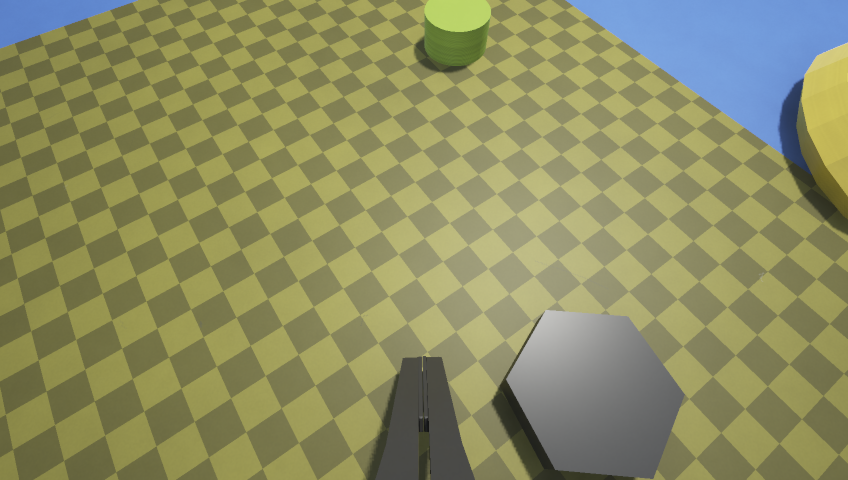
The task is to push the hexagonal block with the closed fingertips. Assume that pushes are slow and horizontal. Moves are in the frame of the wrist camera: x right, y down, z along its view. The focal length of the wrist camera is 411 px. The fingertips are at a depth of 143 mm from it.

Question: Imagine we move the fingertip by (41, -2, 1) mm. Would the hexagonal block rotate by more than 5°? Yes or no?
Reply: Yes
